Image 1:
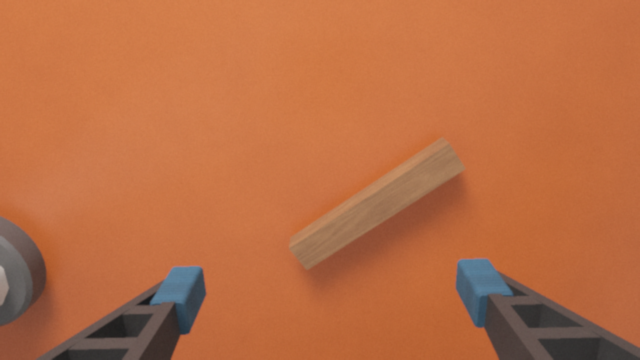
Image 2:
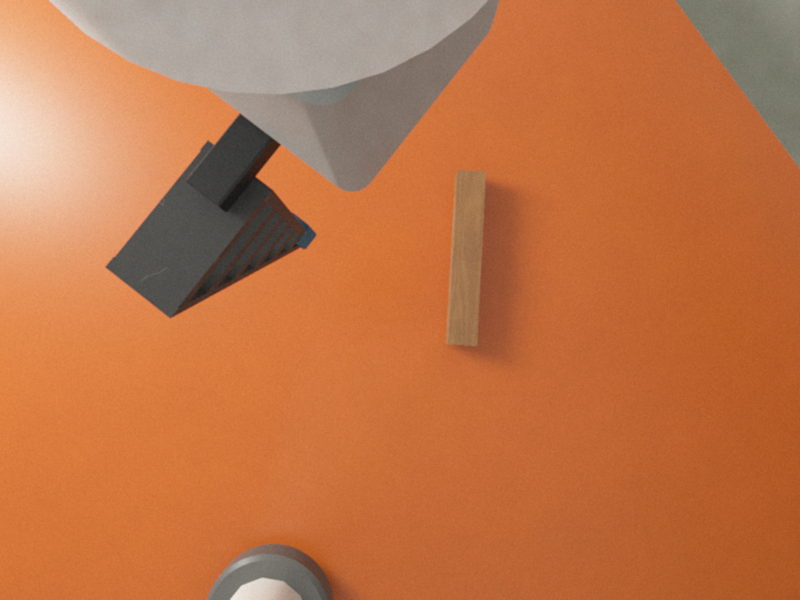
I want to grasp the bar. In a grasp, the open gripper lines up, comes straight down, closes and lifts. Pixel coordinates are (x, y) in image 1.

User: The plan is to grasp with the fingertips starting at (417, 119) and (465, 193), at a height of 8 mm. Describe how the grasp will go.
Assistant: It's held firmly, and lifts cleanly.
